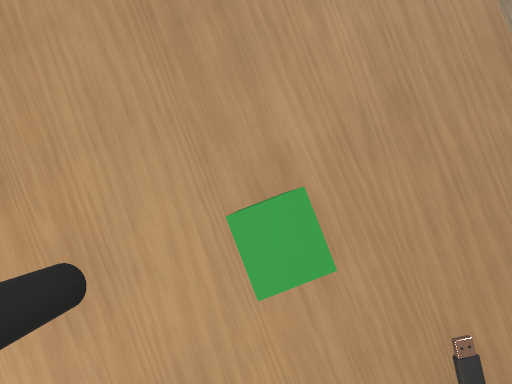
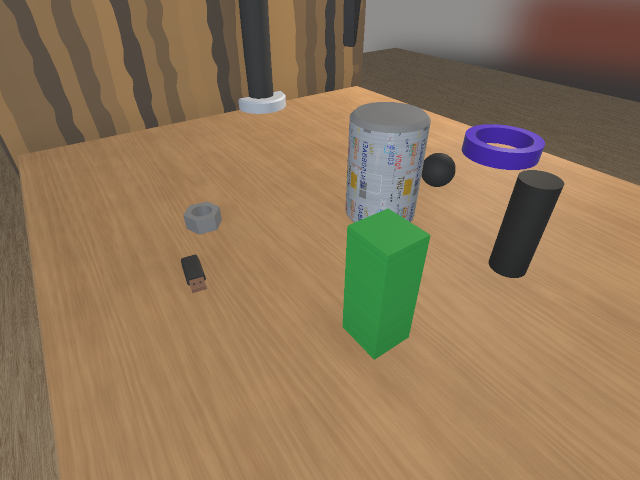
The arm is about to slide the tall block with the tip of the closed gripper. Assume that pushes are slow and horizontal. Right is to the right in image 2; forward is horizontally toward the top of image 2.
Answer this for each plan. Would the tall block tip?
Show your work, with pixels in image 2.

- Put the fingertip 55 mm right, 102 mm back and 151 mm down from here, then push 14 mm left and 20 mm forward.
Center of mass: [380, 286]
Path: [433, 330] to [405, 308]
The push is 29 mm up, and the edge of the base is 21 mm past the center of mass.
Tipping takes table friction over about 0.7, and most tables have less.
Answer: No
